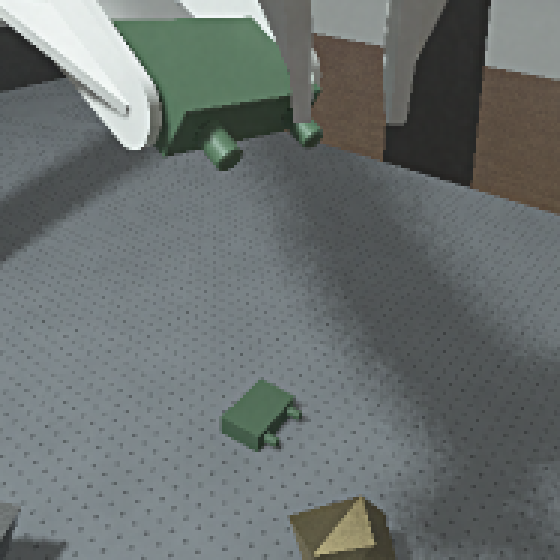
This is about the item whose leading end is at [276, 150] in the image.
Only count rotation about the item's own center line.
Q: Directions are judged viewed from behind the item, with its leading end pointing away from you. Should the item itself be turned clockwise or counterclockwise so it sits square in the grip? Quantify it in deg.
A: 7° clockwise
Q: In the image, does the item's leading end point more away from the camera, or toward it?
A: Toward
